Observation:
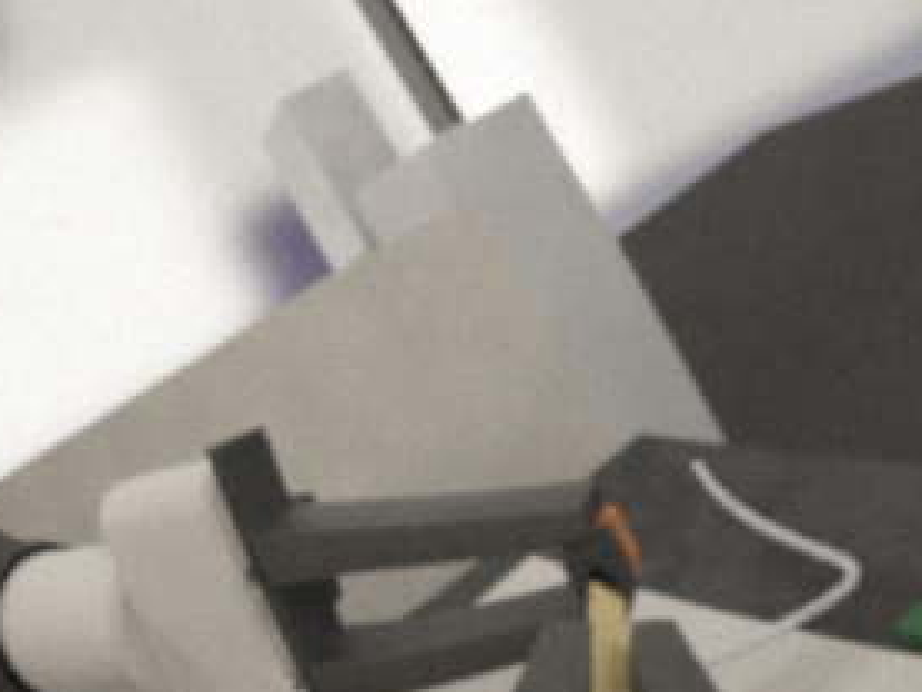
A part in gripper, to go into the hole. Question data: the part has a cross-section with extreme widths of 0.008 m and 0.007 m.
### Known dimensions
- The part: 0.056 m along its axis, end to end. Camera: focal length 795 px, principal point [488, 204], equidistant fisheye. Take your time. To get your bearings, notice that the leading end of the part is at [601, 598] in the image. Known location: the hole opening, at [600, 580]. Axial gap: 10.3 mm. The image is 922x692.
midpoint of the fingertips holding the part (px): [608, 671]
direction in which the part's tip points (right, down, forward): [0.12, 0.08, 0.99]
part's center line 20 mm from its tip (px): [602, 639]
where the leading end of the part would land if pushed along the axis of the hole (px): [600, 580]
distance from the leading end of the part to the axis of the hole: 0.1 mm
